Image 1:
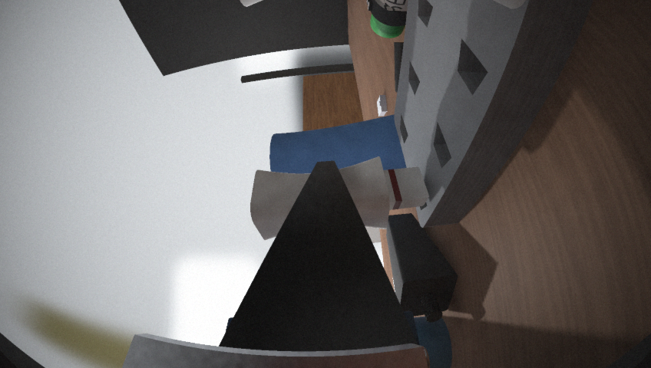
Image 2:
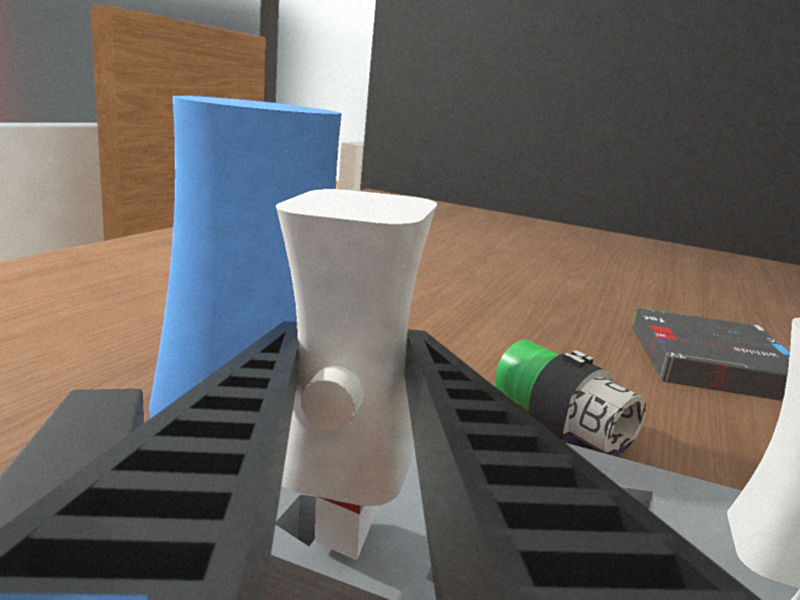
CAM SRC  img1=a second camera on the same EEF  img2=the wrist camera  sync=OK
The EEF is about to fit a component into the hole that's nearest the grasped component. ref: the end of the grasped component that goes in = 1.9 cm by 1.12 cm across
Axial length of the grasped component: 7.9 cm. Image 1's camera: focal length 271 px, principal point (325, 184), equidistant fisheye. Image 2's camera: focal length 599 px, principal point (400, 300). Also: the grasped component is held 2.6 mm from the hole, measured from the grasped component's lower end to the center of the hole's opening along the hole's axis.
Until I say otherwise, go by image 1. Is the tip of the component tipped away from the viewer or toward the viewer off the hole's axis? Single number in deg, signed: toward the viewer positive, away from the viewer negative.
+1
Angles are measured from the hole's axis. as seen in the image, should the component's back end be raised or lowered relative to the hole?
it should be raised.
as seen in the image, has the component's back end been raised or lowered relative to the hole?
it's been lowered.
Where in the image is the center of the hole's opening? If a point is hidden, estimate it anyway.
(420, 194)
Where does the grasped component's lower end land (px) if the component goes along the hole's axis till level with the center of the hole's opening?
(427, 188)
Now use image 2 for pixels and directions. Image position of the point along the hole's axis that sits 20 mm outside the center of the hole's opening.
(311, 447)
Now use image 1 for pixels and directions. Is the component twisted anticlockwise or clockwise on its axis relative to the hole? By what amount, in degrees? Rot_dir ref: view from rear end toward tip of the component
anticlockwise, 8°
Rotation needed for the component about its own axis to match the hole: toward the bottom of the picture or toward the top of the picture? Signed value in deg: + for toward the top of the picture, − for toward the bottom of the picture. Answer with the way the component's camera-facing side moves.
-8
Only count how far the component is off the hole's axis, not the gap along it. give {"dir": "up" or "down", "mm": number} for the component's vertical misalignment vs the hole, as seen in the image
{"dir": "up", "mm": 3}
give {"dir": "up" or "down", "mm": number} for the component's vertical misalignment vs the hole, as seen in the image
{"dir": "up", "mm": 3}
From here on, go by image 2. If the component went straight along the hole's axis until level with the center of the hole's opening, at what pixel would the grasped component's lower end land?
(345, 538)
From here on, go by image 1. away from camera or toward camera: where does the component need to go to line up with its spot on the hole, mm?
away from camera, 12 mm
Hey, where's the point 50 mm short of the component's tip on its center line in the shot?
(320, 199)
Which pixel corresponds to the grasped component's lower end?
(422, 188)
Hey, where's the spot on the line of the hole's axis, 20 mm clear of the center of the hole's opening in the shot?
(384, 197)
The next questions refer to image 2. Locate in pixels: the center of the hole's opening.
(307, 515)
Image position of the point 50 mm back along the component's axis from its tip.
(354, 339)
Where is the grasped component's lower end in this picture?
(345, 529)
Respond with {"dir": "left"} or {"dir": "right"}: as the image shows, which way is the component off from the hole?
{"dir": "right"}
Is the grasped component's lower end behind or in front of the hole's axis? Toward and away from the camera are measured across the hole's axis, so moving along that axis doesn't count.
in front
